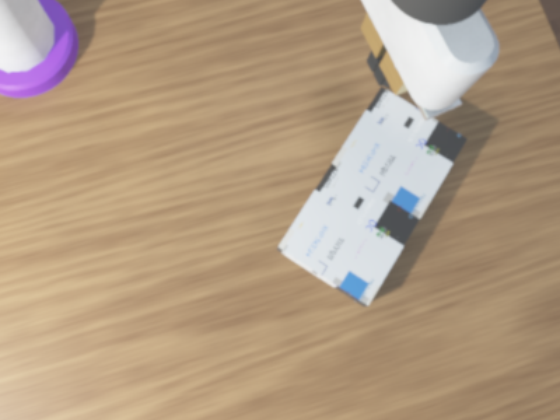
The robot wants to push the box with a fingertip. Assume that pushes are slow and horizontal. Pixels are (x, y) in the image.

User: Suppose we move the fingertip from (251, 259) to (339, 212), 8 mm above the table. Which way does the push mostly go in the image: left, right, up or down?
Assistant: right

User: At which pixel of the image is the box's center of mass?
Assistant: (372, 194)

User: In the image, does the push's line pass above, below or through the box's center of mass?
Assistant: Through it

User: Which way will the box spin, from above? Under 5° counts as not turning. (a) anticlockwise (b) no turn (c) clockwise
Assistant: b
